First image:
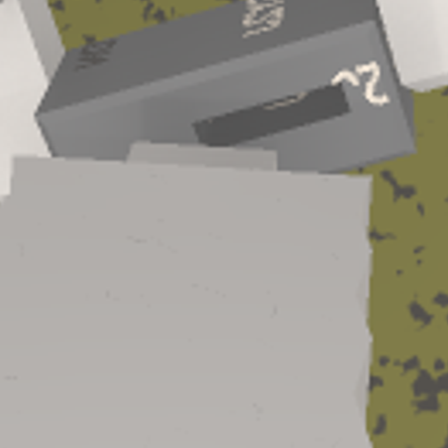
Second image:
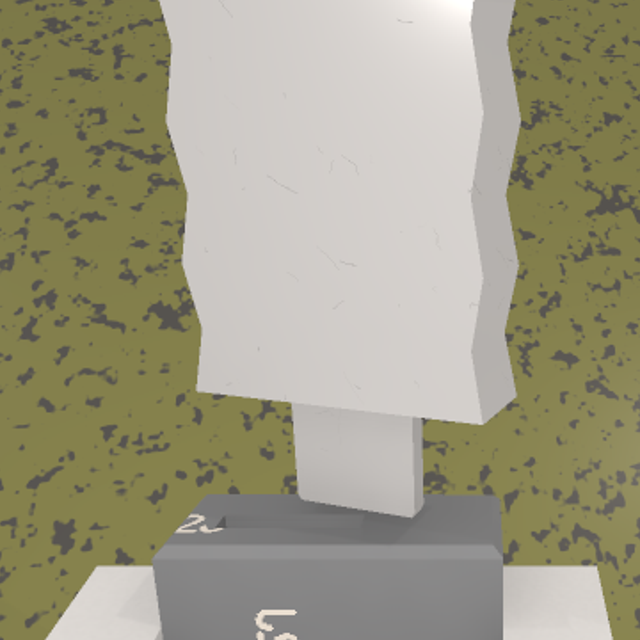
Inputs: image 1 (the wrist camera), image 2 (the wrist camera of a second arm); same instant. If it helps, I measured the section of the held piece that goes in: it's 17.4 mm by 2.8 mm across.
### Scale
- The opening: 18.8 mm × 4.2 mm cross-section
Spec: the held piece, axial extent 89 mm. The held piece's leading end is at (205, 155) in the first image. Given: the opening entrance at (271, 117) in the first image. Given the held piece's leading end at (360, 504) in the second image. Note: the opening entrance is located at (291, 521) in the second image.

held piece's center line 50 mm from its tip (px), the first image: (150, 393)
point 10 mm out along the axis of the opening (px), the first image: (266, 153)
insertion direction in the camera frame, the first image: [0.01, -0.47, 0.89]
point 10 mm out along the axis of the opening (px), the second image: (285, 450)
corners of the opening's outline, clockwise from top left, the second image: (224, 514), (364, 514), (360, 528), (214, 528)
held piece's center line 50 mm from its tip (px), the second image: (340, 103)
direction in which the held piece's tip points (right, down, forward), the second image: [0.00, 0.96, 0.29]
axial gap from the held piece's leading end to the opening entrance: 2 mm
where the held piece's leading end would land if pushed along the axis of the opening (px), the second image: (360, 515)
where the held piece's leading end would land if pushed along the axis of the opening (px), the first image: (206, 150)
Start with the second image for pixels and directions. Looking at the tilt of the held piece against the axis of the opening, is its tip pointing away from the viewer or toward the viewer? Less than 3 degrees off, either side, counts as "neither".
neither
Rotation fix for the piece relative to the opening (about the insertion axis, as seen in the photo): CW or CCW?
CCW
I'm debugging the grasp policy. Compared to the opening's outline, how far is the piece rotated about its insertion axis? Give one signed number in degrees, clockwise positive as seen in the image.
20°
